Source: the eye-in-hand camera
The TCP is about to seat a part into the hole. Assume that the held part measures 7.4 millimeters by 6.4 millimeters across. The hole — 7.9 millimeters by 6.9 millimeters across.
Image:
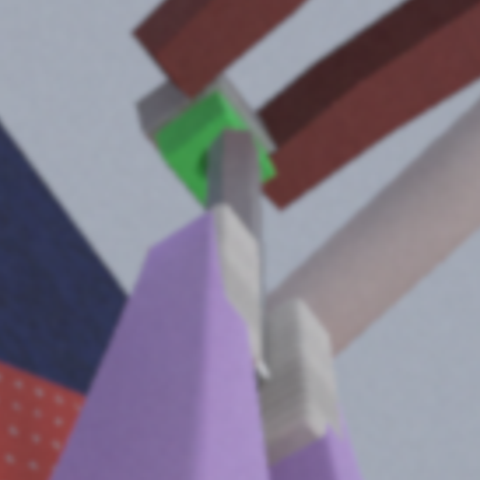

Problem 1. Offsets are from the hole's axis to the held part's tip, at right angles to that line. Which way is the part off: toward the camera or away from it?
Toward the camera, 6.0 mm.
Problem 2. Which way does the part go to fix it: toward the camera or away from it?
Away from the camera, 6.0 mm.
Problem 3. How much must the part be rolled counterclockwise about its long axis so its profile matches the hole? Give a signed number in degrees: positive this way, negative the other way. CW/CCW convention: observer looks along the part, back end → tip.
12
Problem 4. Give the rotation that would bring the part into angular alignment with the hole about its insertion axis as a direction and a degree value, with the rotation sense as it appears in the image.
anticlockwise 12 deg
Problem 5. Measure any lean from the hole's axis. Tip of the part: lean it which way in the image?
Left
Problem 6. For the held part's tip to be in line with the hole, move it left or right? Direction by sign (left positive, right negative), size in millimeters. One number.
3.2
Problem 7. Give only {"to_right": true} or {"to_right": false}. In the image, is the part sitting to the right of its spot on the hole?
{"to_right": true}
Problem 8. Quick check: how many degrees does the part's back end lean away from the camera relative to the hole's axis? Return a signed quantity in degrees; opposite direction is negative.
-4
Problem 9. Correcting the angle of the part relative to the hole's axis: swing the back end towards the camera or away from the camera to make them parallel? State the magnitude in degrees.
Away, 4°
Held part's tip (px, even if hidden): (234, 147)
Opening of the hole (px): (219, 166)
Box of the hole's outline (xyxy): [195, 145, 242, 188]
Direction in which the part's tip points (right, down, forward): [0.00, -0.43, 0.91]
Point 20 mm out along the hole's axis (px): (240, 225)
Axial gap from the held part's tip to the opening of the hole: 8.1 mm
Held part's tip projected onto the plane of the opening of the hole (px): (225, 126)
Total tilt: 10°
